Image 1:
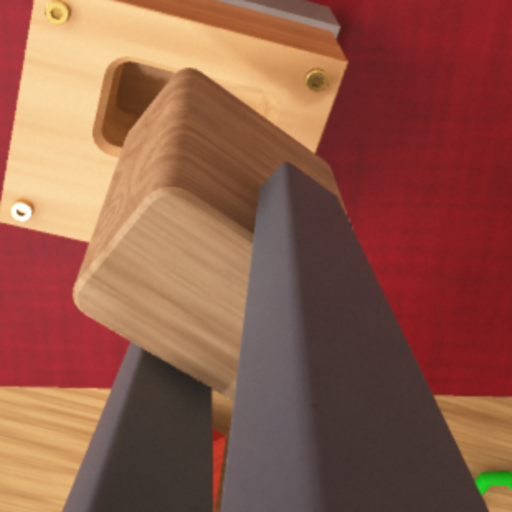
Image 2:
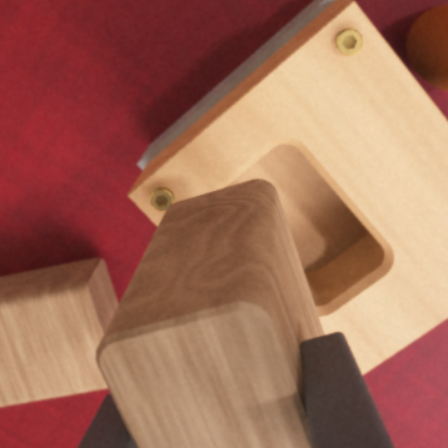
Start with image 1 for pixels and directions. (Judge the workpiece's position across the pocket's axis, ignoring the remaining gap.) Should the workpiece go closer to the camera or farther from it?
Farther
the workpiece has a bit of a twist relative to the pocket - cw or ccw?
cw
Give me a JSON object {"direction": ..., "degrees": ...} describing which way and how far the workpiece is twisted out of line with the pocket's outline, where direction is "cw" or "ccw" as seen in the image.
{"direction": "cw", "degrees": 22}
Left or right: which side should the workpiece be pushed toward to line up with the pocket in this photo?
left
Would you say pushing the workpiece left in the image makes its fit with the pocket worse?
No
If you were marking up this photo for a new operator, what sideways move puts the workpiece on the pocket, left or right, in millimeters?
Left, 10 mm
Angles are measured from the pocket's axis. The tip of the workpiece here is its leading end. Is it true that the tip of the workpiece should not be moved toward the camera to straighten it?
No
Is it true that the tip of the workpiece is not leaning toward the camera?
Yes
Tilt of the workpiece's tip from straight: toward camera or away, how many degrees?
Away, 2°
